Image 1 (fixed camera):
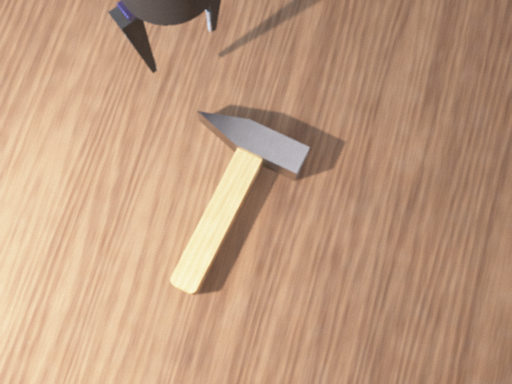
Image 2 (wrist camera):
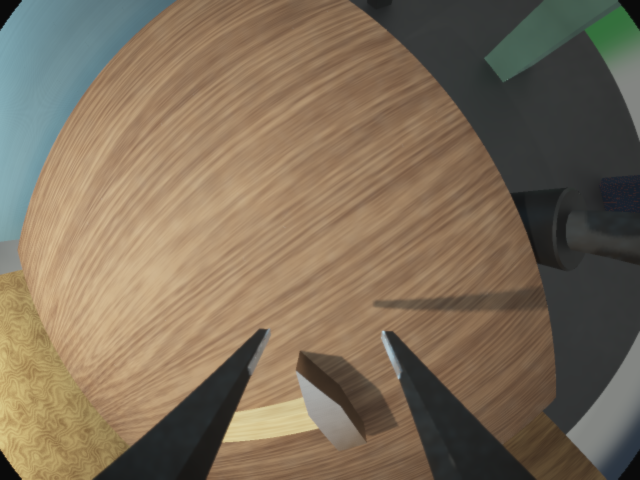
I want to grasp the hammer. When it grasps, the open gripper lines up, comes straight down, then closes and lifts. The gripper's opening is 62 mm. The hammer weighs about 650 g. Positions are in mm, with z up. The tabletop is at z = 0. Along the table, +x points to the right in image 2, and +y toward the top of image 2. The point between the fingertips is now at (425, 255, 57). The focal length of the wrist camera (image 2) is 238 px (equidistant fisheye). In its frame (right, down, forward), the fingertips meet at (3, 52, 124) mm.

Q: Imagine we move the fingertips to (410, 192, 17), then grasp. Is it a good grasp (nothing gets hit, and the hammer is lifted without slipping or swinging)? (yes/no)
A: no

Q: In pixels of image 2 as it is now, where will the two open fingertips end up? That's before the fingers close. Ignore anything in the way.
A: (270, 374) and (346, 378)

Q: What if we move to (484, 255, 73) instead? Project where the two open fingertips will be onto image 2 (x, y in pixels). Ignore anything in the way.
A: (383, 347) and (483, 335)
